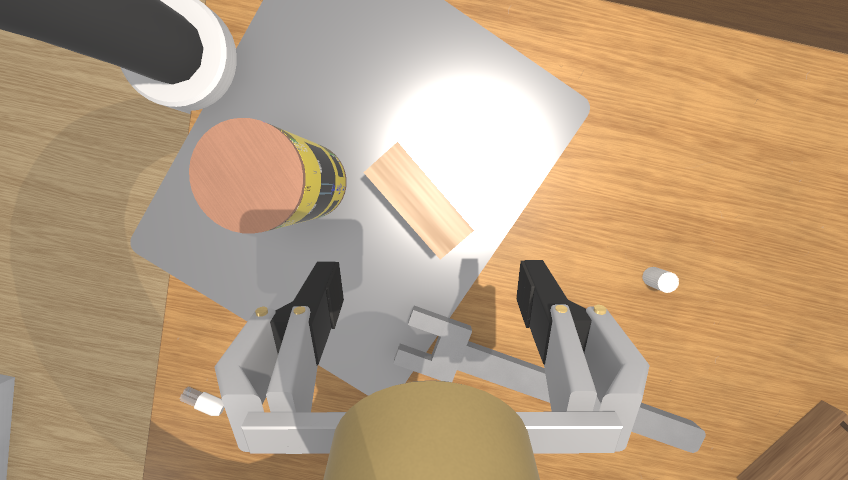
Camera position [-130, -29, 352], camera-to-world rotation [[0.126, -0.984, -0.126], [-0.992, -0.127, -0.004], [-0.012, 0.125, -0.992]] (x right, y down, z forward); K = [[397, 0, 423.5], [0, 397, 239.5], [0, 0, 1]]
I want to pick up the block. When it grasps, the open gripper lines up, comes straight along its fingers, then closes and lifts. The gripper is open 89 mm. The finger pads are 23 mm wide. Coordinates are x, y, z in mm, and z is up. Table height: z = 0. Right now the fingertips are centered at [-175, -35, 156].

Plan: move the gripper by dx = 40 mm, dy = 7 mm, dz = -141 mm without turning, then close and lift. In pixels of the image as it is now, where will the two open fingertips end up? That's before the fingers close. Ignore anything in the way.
[375, 196] and [480, 195]

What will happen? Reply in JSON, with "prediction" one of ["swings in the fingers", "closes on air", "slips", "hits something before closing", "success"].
{"prediction": "success"}

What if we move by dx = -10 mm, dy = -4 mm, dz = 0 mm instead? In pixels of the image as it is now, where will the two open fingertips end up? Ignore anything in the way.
[347, 300] and [523, 299]

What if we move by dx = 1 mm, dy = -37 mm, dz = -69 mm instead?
[418, 263] and [549, 262]
